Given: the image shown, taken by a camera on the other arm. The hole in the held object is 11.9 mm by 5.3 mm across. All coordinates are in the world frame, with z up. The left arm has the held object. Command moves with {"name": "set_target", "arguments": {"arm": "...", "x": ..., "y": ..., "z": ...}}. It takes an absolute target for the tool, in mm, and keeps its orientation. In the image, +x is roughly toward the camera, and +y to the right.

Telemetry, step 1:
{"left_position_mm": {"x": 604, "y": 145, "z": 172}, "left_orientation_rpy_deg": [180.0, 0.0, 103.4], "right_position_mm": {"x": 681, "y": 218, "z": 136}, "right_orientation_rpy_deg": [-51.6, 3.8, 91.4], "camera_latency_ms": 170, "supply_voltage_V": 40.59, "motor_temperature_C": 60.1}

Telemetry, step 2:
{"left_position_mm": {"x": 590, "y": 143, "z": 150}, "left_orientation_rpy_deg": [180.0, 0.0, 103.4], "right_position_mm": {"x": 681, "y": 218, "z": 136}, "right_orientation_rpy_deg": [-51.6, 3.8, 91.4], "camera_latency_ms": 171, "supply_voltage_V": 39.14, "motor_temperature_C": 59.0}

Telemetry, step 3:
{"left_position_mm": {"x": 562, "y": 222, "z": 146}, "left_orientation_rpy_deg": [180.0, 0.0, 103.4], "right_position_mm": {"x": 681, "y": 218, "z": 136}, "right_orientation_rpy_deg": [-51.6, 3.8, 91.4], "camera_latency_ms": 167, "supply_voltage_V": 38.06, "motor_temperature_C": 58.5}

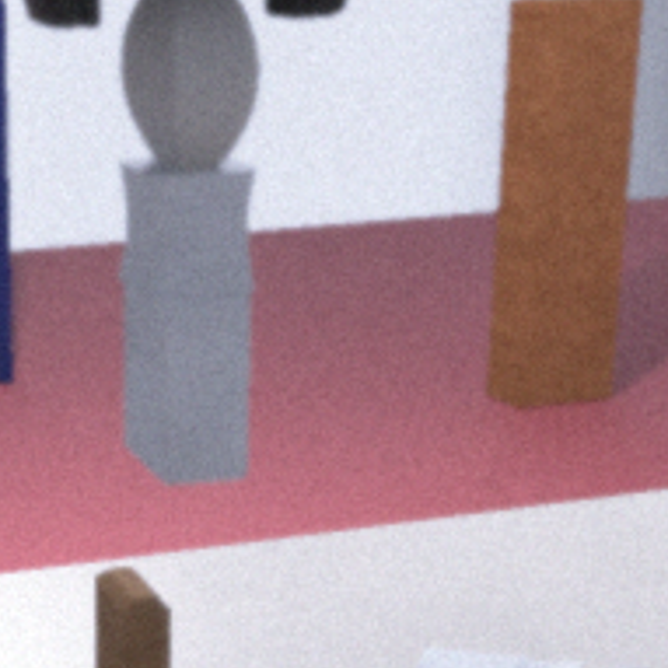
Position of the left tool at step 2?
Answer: {"x": 590, "y": 143, "z": 150}

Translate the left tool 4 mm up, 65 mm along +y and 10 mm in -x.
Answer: {"name": "set_target", "arguments": {"arm": "left", "x": 552, "y": 287, "z": 150}}

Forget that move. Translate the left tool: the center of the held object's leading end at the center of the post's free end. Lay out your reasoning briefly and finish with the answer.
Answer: Now at {"x": 562, "y": 222, "z": 146}
Move by {"x": 19, "y": -6, "z": -6}
x: 562 + 19 = 581
y: 222 - 6 = 216
z: 146 - 6 = 140
Answer: {"name": "set_target", "arguments": {"arm": "left", "x": 581, "y": 216, "z": 140}}
